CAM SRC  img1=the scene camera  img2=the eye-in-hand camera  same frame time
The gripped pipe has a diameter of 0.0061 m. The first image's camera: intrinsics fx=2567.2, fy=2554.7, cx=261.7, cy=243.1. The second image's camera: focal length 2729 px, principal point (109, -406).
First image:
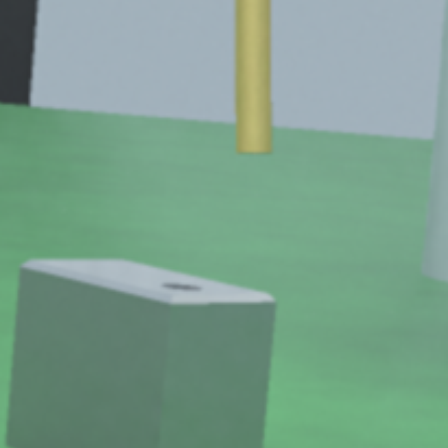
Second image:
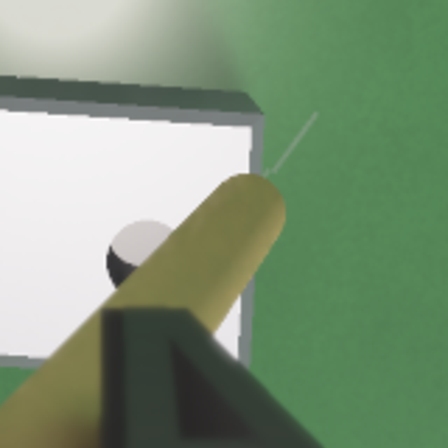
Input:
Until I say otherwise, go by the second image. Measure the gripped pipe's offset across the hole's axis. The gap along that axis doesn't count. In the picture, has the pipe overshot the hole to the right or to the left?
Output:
It has overshot to the right.
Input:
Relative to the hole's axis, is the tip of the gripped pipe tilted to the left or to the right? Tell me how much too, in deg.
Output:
8° right
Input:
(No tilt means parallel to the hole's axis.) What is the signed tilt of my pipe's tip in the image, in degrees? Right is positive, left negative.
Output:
8°
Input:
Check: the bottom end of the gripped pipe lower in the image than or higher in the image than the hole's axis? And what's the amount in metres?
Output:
0.0067 m higher
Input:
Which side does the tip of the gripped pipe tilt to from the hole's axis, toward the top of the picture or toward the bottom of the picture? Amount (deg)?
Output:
0°
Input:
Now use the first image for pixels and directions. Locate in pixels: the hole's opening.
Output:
(181, 287)
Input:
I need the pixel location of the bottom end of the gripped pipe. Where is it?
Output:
(253, 152)
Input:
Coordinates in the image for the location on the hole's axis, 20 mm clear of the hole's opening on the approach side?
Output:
(192, 170)
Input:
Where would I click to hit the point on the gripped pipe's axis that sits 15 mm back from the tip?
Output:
(253, 64)
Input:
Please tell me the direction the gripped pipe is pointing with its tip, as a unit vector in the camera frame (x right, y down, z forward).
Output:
[0.01, 1.00, 0.01]
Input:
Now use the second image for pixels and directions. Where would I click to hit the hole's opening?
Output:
(147, 261)
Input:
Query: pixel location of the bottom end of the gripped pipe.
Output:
(247, 212)
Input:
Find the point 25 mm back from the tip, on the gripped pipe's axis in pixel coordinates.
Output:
(216, 250)
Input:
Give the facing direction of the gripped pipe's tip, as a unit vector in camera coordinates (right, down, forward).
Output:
[0.14, 0.12, 0.98]
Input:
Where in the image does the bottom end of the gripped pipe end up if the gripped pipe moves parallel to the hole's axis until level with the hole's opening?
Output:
(233, 183)
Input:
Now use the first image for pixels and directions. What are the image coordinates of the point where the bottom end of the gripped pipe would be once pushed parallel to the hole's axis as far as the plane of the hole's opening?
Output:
(241, 292)
